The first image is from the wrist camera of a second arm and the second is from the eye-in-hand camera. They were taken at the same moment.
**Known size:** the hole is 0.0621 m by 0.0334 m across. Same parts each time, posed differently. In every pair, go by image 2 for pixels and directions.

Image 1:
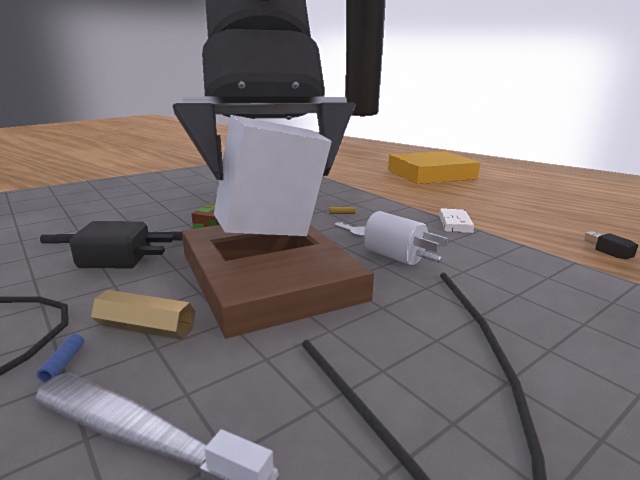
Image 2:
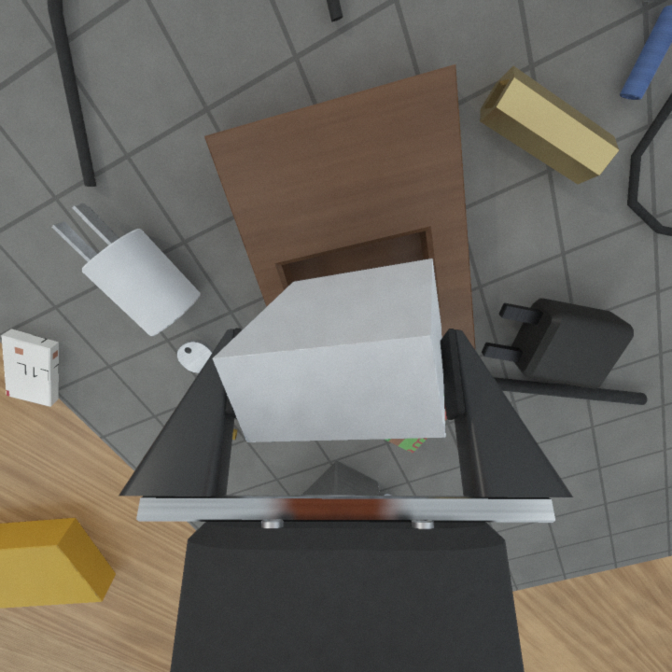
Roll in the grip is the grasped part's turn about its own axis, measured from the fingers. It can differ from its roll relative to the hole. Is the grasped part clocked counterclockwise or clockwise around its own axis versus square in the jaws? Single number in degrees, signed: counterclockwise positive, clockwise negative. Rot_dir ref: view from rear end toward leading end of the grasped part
14

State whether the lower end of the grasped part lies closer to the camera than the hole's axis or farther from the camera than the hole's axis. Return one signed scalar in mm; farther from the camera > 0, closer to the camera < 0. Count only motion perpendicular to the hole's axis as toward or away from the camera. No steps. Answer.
4

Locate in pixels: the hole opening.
[360, 286]

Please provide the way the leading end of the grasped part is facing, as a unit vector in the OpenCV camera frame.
[0.23, -0.44, 0.87]

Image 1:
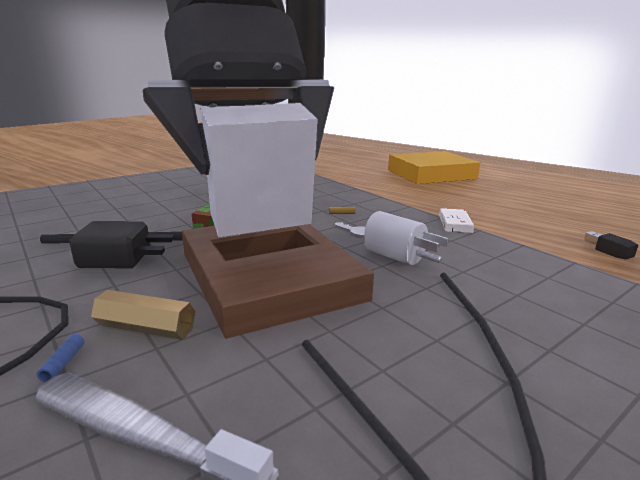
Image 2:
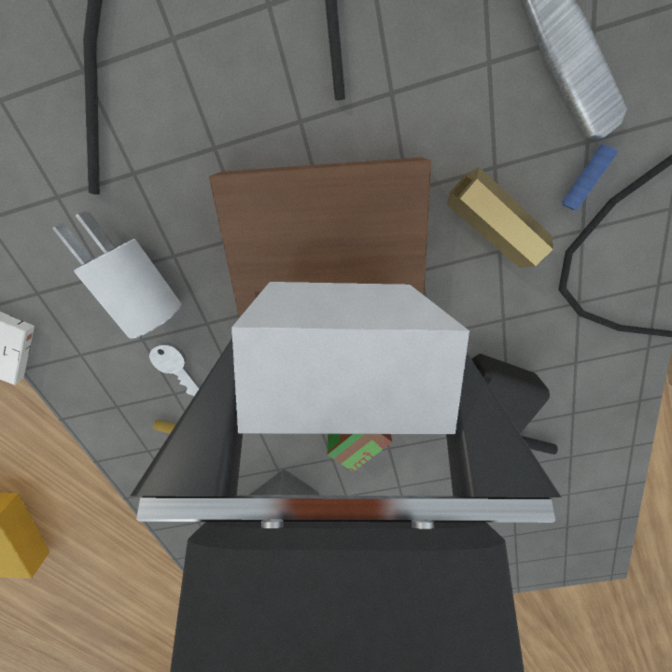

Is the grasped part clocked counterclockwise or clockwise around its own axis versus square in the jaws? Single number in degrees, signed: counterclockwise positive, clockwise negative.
-1

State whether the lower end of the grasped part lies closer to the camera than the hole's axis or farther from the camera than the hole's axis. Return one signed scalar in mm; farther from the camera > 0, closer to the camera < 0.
-14

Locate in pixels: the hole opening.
[327, 323]

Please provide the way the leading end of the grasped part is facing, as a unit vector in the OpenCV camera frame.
[-0.03, -0.30, 0.95]
